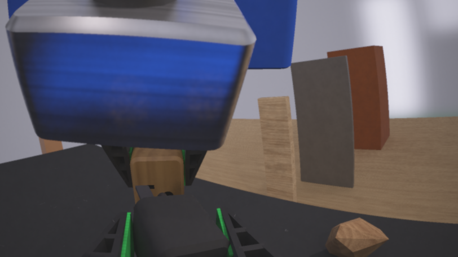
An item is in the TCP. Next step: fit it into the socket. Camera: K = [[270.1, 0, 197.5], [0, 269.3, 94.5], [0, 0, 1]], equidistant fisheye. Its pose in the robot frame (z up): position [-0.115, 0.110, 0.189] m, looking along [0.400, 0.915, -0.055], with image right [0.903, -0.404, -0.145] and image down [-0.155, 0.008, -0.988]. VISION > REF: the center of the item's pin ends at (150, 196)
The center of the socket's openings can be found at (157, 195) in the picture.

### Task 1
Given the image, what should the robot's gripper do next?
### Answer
Tilt the item's rear end 18.0° to the left and 2.5° further from the camera, pivoting on its tip. Turn it 11.2° anticlockwise, as seen from its rear end. Move the item 3.8 mm to the right and 9.9 mm further from the camera. Then push it straight in.
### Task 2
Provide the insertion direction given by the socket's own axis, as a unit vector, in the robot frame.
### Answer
[0.32, 0.92, 0.24]
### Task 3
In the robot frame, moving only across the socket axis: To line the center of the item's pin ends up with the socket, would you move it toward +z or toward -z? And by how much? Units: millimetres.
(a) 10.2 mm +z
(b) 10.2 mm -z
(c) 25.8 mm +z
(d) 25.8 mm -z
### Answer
b
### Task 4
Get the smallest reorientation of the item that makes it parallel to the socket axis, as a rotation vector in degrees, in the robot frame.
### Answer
[0, 5, -18]
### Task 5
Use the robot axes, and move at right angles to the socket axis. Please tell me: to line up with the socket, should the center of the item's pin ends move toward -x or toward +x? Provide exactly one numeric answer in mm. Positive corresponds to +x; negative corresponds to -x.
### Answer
2.2
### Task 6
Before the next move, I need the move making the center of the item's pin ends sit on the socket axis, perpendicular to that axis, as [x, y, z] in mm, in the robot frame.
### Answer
[2.2, 1.9, -10.2]
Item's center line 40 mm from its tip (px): (179, 252)
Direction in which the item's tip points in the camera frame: [-0.42, -0.25, 0.87]
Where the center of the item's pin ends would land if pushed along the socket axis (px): (151, 181)
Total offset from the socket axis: 10.6 mm
